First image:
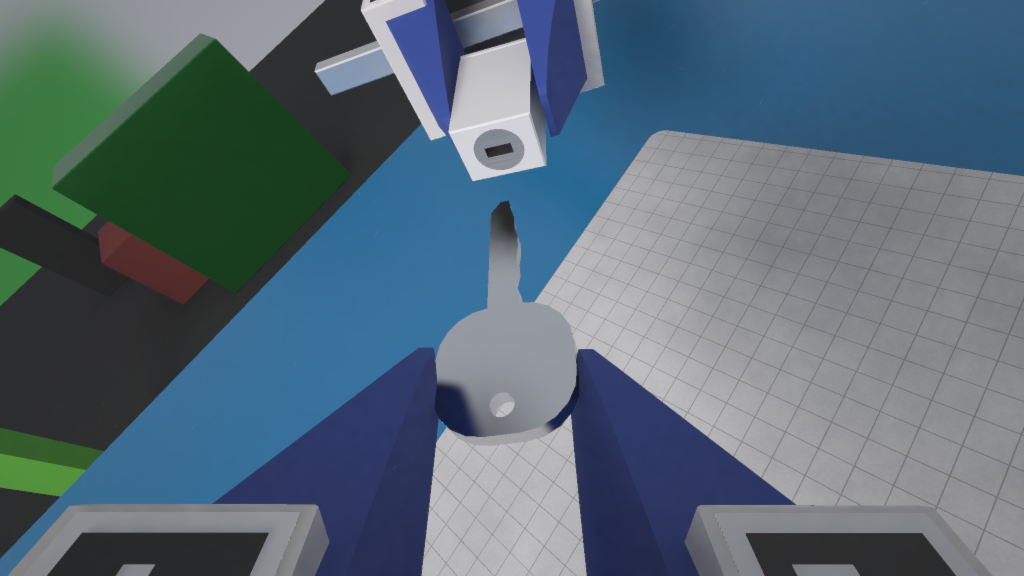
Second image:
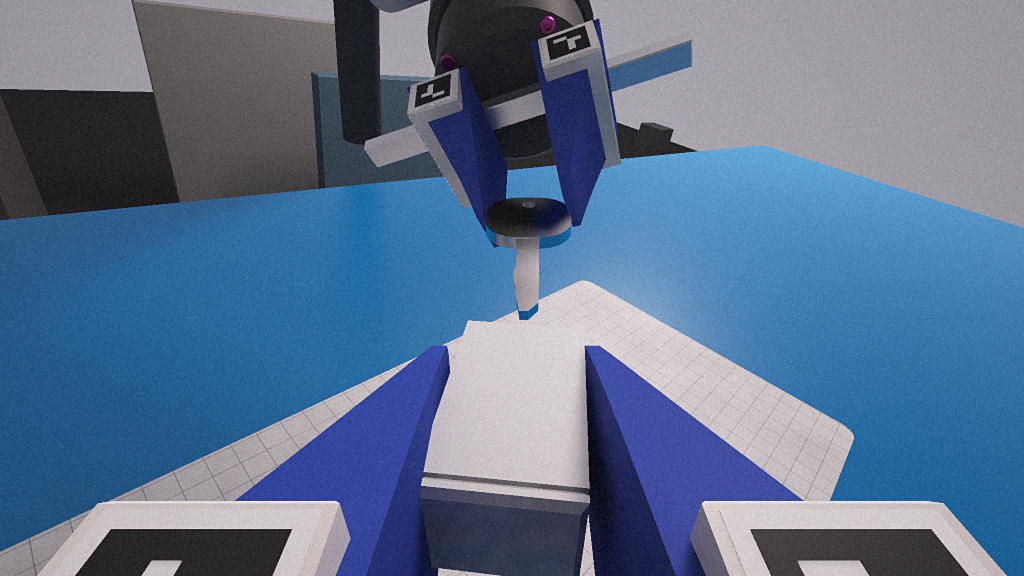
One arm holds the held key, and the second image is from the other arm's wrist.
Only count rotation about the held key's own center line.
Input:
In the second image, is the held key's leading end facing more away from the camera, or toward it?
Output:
Toward
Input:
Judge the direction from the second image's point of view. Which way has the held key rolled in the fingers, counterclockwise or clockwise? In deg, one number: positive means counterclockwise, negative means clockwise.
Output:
-17
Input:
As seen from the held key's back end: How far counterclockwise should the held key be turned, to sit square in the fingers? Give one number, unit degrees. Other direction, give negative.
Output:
-17
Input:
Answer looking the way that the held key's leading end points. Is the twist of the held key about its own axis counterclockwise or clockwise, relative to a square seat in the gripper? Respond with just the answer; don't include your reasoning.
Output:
Counterclockwise
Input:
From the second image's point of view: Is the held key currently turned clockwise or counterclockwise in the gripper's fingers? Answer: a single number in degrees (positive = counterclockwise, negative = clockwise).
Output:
-17
